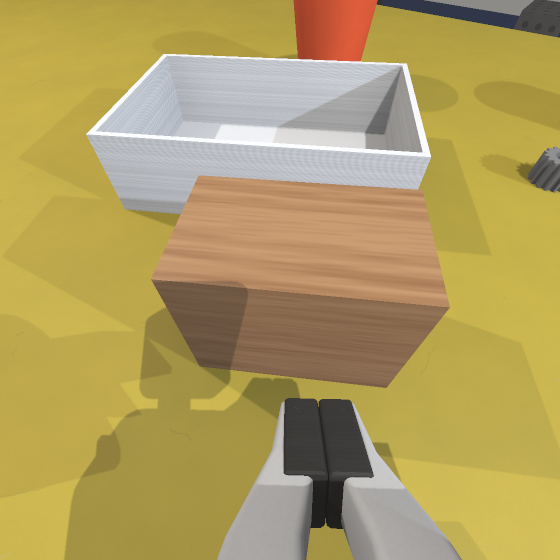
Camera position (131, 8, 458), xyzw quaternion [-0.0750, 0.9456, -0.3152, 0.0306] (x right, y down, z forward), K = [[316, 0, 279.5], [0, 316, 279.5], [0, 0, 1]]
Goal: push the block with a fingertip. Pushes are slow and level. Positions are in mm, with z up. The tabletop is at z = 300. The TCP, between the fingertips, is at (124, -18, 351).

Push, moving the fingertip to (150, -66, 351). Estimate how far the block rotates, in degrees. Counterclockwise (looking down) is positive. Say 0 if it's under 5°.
-12

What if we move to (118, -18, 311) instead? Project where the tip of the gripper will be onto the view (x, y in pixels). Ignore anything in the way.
(322, 446)

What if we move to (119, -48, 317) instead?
(328, 371)

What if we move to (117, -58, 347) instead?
(344, 320)

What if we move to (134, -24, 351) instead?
(290, 395)
